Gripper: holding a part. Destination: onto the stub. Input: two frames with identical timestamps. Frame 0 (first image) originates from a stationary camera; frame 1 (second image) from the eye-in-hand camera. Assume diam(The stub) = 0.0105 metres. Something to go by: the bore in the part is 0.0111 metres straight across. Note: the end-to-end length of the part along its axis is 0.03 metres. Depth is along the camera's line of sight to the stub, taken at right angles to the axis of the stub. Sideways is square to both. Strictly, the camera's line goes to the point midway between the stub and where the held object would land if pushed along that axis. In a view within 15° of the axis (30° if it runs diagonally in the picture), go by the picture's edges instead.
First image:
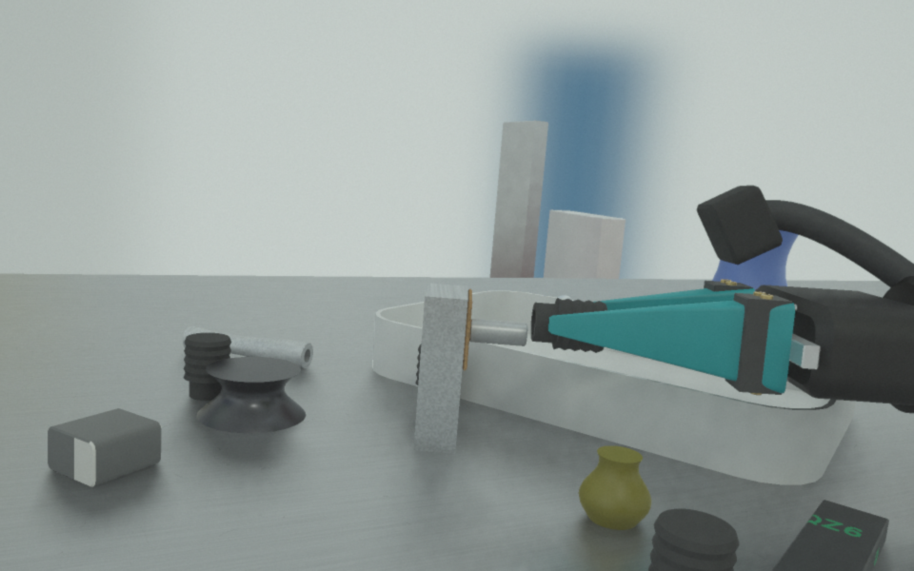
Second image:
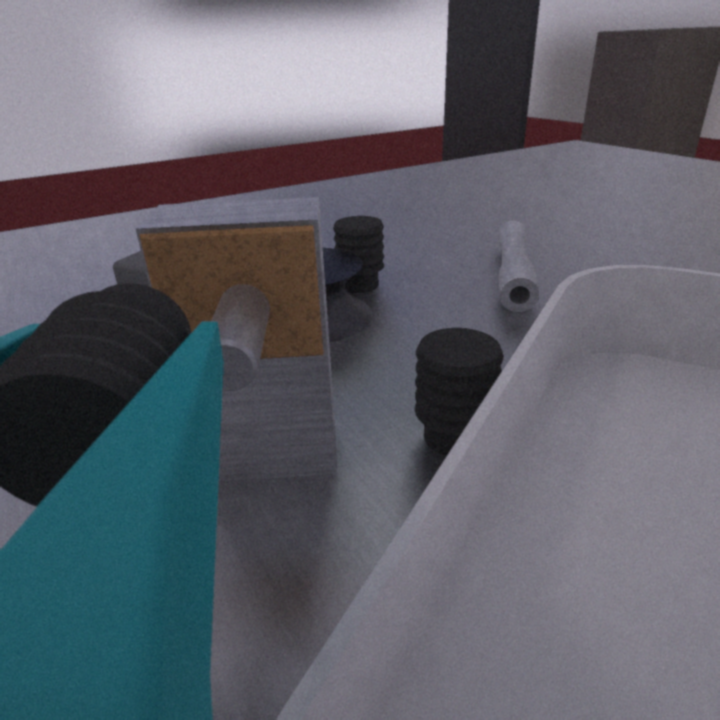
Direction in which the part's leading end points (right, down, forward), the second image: [-0.08, -0.50, 0.86]
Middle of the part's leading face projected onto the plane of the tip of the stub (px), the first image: [530, 321]
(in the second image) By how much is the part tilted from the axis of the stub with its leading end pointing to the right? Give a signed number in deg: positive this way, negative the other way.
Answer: -1
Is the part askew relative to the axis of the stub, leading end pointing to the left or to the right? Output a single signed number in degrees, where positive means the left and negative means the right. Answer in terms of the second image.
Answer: +1
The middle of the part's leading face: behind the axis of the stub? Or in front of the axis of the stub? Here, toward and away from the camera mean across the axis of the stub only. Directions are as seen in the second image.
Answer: In front
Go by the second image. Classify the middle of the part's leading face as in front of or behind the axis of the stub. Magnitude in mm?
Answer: 0.8 mm in front
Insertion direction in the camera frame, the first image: [-1.00, -0.08, 0.01]
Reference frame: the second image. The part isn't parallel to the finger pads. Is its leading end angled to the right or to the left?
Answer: Left
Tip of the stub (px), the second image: [226, 368]
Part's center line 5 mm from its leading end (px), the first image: [544, 322]
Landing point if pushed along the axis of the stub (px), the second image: [140, 327]
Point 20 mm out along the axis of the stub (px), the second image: [204, 441]
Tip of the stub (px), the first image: [526, 334]
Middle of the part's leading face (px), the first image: [533, 321]
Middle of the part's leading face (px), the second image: [138, 331]
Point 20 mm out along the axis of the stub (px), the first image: [571, 338]
